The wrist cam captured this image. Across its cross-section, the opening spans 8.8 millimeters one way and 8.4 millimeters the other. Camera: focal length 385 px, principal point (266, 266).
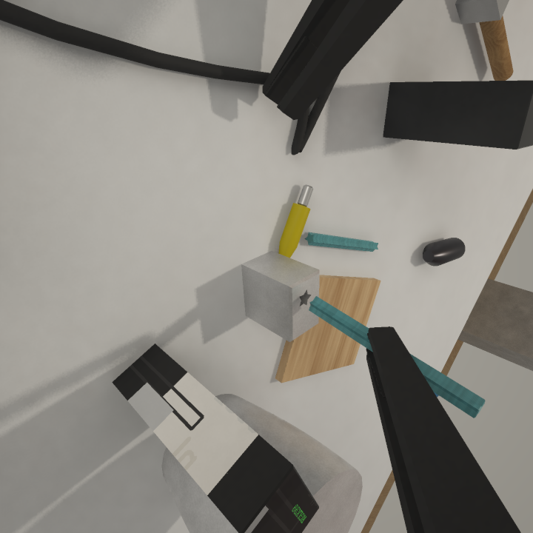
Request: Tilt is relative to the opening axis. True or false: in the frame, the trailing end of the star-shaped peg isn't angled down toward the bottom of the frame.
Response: False
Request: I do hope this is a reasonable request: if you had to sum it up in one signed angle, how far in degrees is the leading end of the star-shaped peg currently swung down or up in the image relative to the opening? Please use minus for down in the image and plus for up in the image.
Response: +6°
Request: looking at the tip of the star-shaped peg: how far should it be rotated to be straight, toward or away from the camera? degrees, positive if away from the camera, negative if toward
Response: +4°
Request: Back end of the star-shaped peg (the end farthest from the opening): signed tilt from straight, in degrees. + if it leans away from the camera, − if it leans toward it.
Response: 4°
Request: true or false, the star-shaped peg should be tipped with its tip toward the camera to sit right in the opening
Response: false
